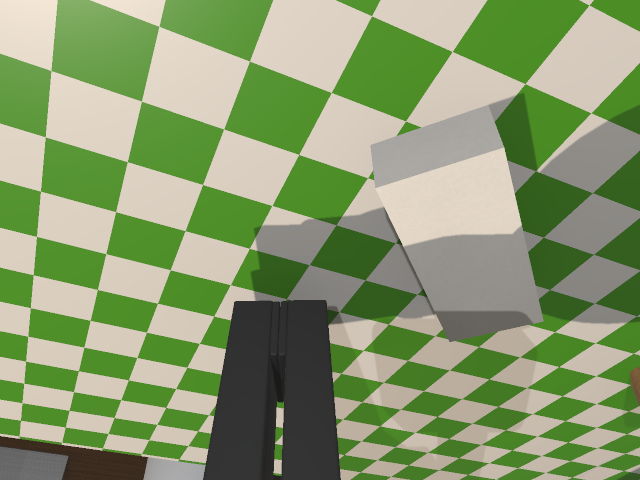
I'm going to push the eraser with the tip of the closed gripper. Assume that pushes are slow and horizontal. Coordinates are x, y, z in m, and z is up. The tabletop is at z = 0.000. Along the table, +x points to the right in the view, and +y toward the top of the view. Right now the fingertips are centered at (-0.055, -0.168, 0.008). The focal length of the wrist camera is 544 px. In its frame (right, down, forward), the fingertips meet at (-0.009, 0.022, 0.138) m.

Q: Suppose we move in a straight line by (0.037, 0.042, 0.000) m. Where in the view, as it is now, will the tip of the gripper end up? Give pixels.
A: (461, 207)

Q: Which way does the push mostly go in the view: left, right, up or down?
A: right

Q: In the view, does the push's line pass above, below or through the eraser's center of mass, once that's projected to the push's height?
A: Above it

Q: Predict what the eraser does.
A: It slides, and turns clockwise by about 25° (seen from above).

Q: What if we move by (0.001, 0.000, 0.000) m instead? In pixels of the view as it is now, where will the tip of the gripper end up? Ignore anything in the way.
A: (286, 328)
